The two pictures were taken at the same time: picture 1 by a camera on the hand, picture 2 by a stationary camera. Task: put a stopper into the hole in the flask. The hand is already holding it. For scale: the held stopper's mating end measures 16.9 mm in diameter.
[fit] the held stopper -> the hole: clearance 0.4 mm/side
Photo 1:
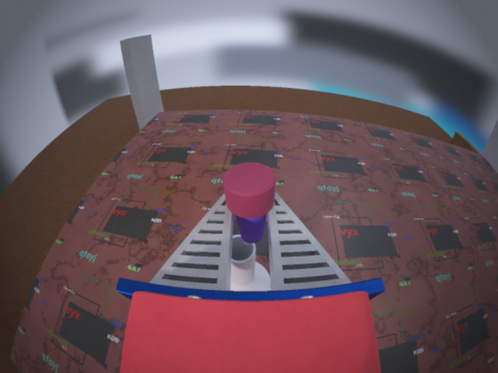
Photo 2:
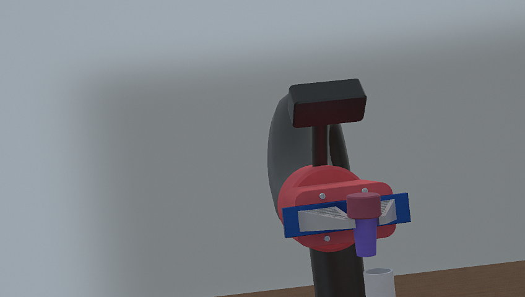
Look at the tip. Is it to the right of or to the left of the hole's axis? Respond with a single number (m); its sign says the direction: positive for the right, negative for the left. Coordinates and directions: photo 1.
0.008
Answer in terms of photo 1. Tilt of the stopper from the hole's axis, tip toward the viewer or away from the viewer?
toward
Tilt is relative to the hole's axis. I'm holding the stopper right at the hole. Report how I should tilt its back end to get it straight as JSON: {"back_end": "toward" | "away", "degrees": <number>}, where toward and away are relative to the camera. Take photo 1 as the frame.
{"back_end": "toward", "degrees": 2.3}
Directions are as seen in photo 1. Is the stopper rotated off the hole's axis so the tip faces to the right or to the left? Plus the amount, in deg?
2.1° right
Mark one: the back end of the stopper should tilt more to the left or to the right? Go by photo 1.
right
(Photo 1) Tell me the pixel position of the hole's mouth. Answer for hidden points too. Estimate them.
(239, 248)
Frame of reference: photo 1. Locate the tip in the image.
(252, 233)
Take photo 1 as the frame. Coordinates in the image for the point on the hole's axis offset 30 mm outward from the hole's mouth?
(236, 219)
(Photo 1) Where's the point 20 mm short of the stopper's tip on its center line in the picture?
(250, 210)
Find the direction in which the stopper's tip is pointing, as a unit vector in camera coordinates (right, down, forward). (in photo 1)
[0.04, 0.75, 0.67]
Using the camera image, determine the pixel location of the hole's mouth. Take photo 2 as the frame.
(378, 271)
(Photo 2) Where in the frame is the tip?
(366, 254)
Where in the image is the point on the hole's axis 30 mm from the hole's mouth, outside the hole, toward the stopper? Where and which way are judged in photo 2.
(373, 229)
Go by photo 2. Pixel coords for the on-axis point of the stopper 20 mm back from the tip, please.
(364, 226)
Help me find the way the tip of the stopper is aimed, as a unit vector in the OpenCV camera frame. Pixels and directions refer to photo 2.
[0.06, 1.00, 0.07]
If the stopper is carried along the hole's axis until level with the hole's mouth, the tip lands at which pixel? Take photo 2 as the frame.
(368, 273)
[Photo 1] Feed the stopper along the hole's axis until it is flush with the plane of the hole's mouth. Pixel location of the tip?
(251, 244)
